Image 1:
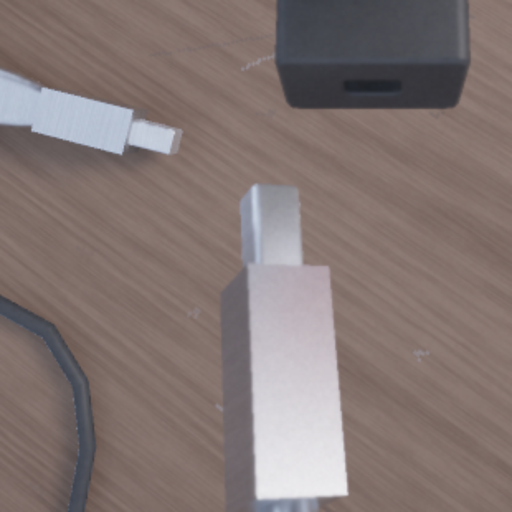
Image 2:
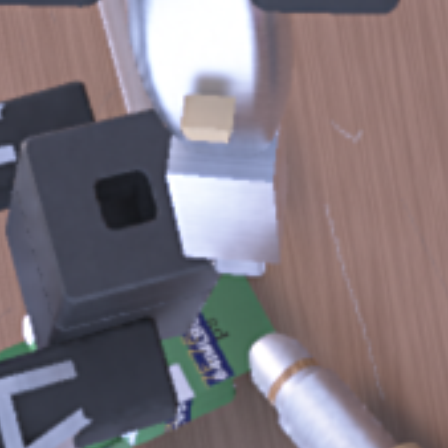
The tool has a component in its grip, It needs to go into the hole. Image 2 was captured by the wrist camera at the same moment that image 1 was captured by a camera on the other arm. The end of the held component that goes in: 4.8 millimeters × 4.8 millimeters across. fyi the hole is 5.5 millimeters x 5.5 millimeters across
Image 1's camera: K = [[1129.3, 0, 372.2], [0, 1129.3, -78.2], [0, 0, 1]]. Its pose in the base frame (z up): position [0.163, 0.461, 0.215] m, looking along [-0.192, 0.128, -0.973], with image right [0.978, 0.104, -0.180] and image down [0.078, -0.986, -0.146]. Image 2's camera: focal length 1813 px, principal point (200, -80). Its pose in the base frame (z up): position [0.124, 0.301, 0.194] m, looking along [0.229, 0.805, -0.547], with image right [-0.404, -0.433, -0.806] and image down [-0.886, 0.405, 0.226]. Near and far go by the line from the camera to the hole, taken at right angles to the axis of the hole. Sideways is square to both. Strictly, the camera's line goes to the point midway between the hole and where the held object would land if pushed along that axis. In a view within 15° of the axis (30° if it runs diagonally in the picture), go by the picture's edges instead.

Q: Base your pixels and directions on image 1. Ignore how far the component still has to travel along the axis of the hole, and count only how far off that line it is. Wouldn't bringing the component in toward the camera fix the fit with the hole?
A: Yes
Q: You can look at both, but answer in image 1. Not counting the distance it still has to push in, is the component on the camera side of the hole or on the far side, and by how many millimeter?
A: On the far side, 7.7 mm.
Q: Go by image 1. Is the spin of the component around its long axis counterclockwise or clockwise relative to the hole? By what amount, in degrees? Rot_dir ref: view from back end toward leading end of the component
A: clockwise, 24 degrees
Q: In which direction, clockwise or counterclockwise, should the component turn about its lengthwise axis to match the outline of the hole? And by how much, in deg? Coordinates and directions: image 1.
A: counterclockwise, 24 degrees
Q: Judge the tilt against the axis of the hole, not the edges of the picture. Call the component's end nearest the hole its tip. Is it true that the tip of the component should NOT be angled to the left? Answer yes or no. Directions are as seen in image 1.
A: yes
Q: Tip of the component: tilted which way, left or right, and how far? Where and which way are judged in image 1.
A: 5° to the left
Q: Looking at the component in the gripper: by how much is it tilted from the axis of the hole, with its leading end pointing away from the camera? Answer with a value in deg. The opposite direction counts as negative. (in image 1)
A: 12
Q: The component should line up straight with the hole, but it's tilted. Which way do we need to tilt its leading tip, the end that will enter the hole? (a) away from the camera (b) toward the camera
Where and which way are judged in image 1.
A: b
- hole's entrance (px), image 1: (372, 87)
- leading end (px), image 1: (269, 193)
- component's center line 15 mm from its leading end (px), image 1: (277, 351)
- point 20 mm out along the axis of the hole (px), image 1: (372, 309)
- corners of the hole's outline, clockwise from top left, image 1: (343, 80), (402, 80), (400, 94), (344, 94)
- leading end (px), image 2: (241, 250)
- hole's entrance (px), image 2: (126, 198)
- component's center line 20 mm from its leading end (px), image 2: (230, 168)
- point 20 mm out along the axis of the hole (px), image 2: (154, 125)
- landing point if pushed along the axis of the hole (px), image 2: (225, 277)
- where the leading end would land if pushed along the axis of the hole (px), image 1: (272, 105)
